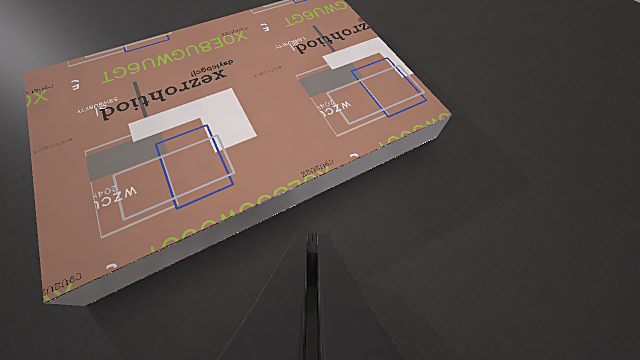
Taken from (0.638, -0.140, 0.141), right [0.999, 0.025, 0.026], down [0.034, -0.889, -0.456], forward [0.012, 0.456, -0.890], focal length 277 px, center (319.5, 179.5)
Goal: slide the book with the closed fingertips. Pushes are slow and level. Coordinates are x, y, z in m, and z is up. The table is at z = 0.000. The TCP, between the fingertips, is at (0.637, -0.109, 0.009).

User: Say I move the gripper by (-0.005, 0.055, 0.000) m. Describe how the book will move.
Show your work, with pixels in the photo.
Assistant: The push goes from (312, 249) to (307, 150).
In the photo, it goes mostly up.
The center of mass is at (238, 107).
The push's line passes right of the center of mass.
Pushing up, right of the center of mass, turns it counterclockwise.
Answer: It slides, and turns counterclockwise by about 10° (seen from above).
